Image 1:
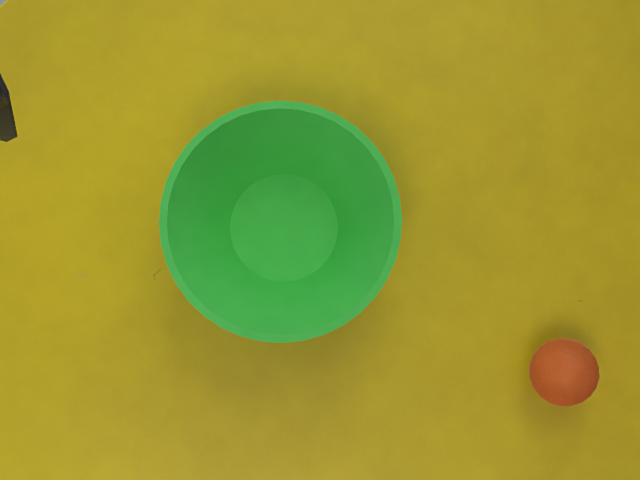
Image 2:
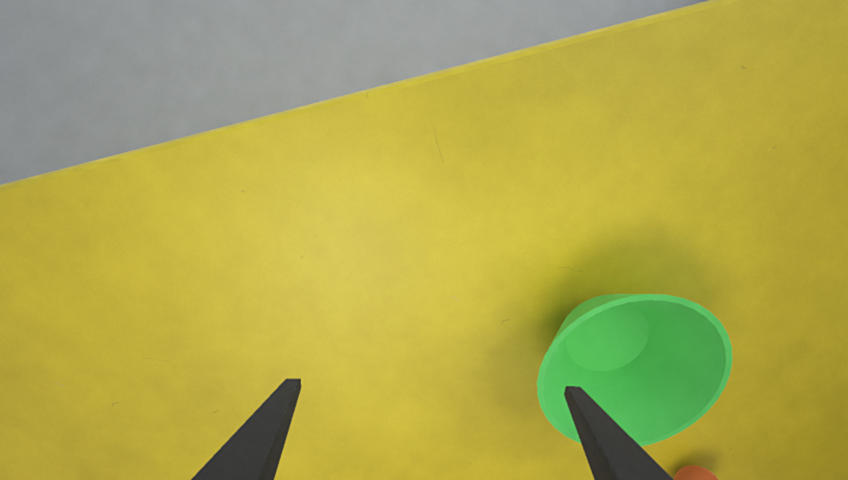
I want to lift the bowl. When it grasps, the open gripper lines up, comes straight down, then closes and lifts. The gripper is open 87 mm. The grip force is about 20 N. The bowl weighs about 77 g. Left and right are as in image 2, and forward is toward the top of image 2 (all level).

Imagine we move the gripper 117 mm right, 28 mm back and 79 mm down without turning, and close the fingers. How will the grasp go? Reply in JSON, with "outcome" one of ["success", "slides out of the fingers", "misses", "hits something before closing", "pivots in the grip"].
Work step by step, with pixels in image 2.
Open fingertips: [570, 318] and [735, 324]
Their height above the table: 45 mm
Way in: clear.
Between the pads: nothing. They close 3 mm short of it.
Answer: {"outcome": "misses"}
